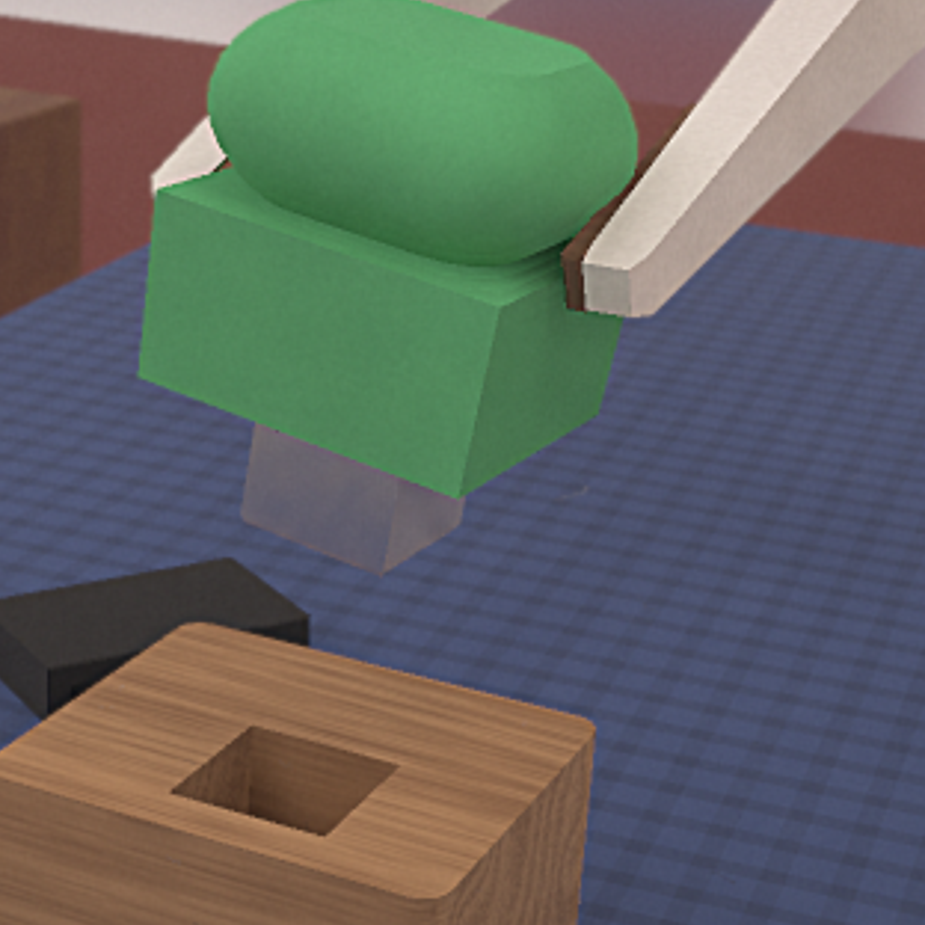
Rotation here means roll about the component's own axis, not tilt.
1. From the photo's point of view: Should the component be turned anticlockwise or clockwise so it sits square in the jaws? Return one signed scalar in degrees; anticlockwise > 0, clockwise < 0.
0
